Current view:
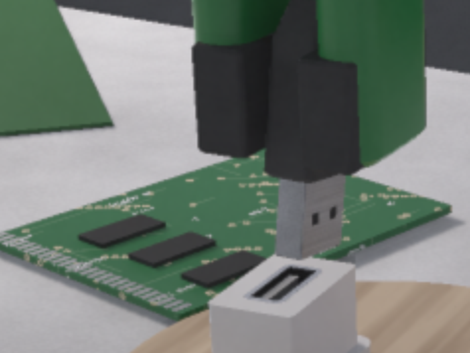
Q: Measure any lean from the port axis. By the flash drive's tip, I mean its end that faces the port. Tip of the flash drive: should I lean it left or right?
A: Right.
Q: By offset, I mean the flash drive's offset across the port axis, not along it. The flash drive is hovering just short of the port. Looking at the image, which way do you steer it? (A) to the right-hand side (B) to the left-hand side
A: B
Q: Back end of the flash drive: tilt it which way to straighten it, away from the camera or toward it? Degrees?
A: Toward the camera, 7°
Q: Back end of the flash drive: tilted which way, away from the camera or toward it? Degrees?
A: Away from the camera, 7°
